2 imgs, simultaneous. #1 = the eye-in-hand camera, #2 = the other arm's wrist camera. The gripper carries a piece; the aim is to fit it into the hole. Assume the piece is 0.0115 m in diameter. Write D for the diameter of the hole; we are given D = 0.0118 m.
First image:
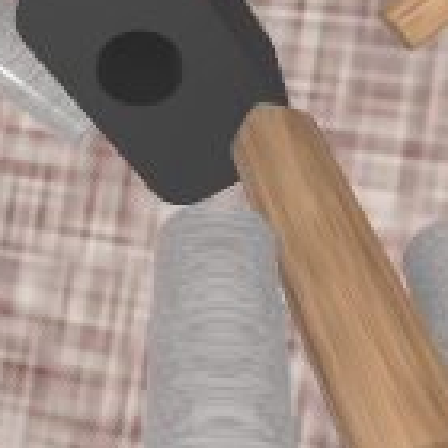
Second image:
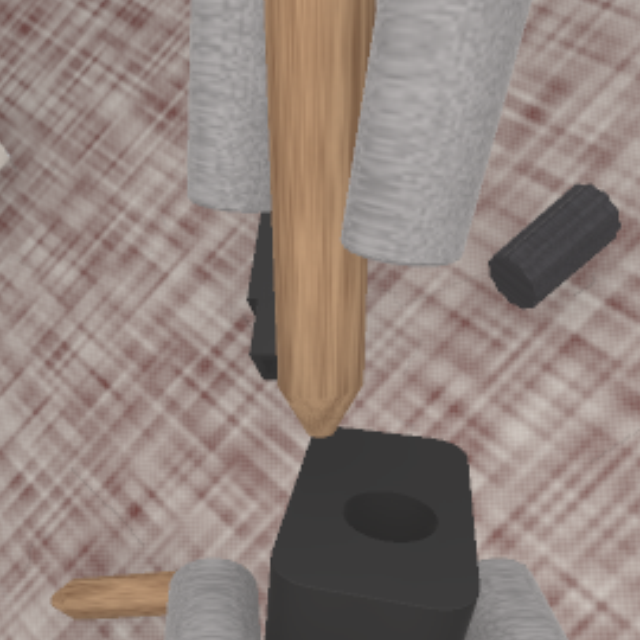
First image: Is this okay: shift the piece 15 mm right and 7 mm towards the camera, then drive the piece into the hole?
Not yet. That move goes the wrong way. Tilt the piece's back end 8° left, pivoting on its tip. Shift the piece 15 mm left and 7 mm towards the camera. Then guide it straight in.

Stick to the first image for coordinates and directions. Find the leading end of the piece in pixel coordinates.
[261, 114]

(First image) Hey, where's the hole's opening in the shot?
[139, 69]

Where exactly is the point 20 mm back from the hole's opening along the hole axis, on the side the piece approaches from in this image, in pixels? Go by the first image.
[141, 162]

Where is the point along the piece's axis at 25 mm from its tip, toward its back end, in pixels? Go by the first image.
[320, 242]

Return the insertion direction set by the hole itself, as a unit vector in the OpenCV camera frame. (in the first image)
[-0.01, -0.62, 0.78]

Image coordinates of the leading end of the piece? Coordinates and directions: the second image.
[320, 432]

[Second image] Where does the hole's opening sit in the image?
[389, 515]

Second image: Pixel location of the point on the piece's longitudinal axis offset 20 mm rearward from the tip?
[320, 278]

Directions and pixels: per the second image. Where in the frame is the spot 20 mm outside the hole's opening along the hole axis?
[421, 357]

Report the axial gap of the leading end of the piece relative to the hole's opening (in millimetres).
4

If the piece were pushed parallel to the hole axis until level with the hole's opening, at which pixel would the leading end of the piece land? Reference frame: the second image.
[317, 457]

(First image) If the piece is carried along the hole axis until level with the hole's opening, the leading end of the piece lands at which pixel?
[258, 98]

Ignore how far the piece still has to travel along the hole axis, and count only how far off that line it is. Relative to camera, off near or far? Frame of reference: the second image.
Far

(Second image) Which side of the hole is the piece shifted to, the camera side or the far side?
The far side, 13 mm.
